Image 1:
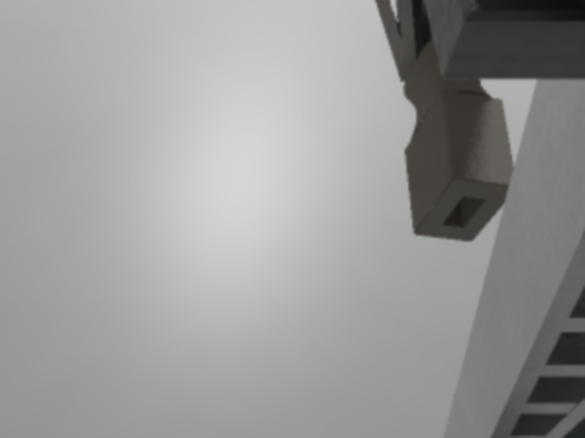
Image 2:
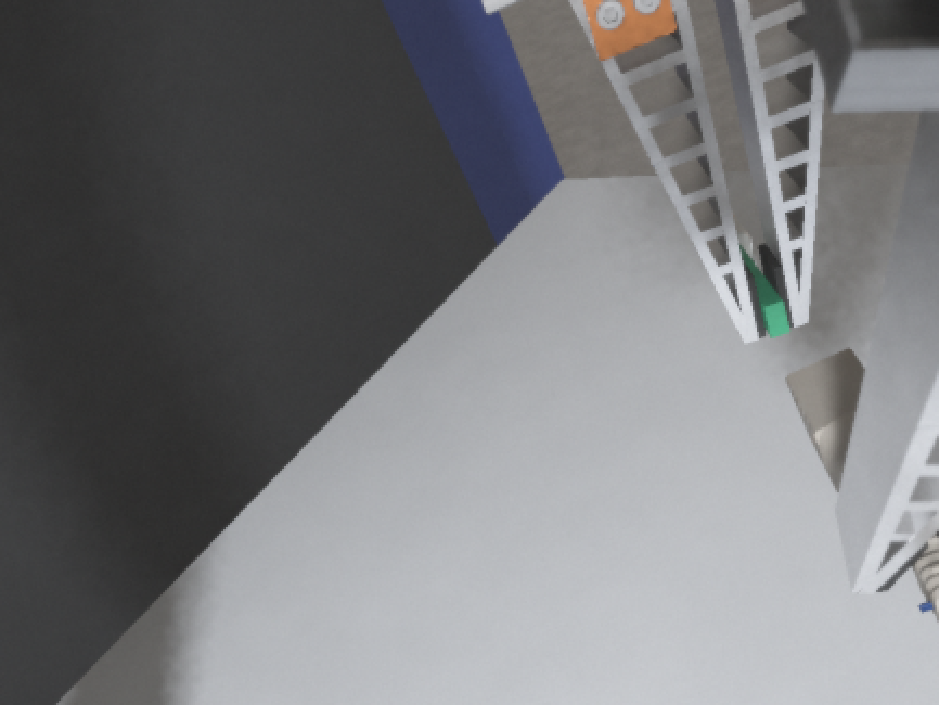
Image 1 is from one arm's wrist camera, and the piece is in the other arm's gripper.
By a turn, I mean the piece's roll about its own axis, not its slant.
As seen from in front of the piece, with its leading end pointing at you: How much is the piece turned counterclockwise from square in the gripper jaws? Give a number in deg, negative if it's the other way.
-28
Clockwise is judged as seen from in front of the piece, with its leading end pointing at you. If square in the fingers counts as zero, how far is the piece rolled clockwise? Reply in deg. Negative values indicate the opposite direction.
28
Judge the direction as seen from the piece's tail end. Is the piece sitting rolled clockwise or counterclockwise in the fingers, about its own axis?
Counterclockwise
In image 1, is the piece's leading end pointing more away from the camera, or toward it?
Toward
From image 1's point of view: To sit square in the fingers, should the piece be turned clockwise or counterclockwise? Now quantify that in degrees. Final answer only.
Counterclockwise, 28°
